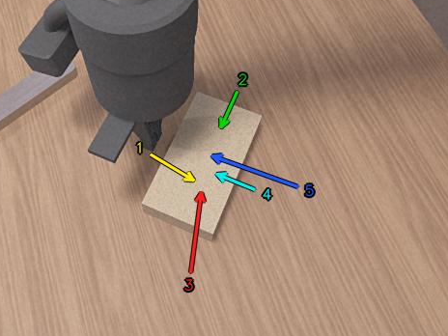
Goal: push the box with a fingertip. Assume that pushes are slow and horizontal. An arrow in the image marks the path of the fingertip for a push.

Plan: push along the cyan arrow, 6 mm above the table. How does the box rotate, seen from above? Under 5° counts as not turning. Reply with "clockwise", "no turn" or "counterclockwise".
no turn
